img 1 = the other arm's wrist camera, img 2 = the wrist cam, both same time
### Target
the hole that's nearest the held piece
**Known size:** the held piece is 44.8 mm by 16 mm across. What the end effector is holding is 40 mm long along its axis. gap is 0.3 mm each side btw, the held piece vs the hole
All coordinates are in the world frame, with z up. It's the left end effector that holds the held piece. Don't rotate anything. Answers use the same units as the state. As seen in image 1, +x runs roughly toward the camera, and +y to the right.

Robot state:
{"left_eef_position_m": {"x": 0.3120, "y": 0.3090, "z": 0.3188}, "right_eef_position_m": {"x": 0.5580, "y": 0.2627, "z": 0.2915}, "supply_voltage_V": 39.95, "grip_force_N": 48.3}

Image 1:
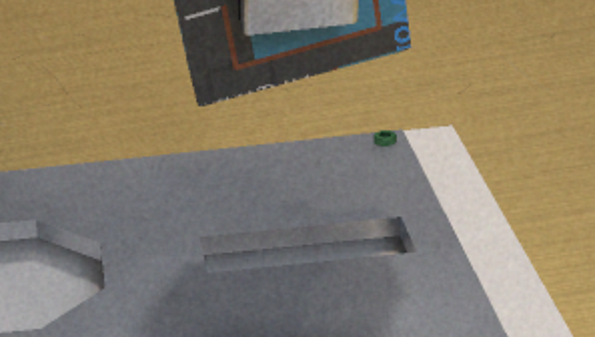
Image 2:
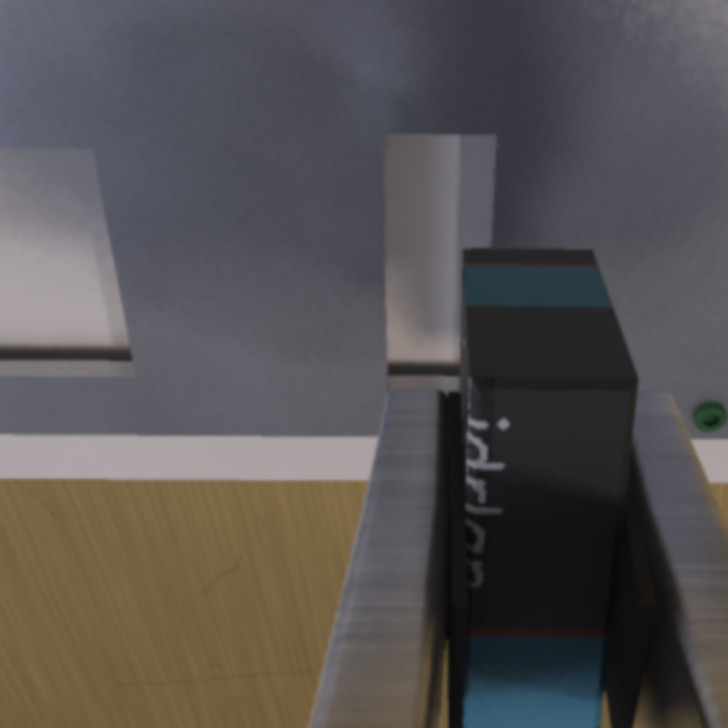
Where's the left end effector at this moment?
{"x": 0.3120, "y": 0.3090, "z": 0.3188}
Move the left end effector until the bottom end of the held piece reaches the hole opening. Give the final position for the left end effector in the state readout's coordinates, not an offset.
{"x": 0.3225, "y": 0.3105, "z": 0.2816}
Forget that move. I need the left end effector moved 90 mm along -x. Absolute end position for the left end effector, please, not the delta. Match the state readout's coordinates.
{"x": 0.2220, "y": 0.3090, "z": 0.3188}
